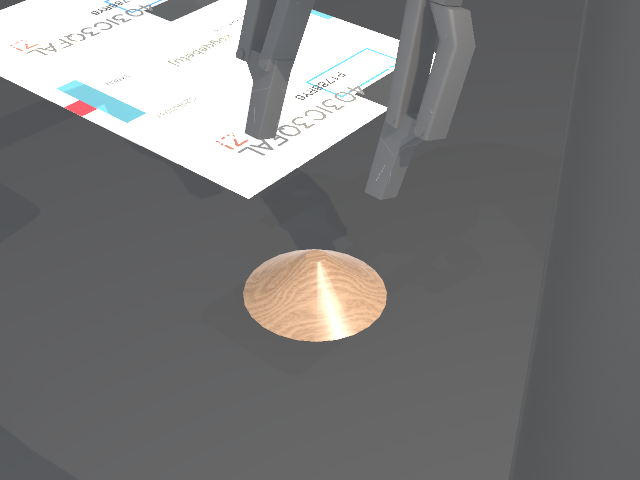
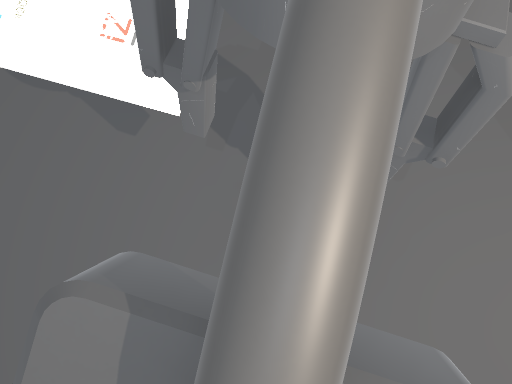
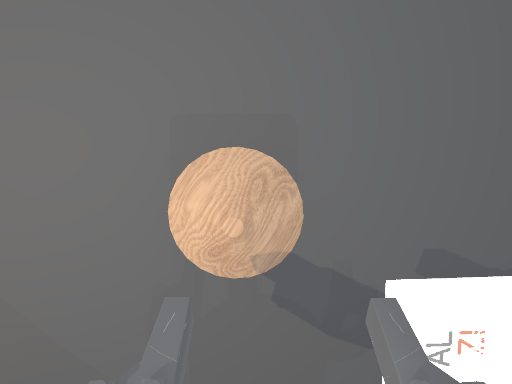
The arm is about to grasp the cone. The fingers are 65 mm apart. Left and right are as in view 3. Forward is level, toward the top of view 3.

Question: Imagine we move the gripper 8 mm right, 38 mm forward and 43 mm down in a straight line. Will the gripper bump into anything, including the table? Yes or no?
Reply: Yes
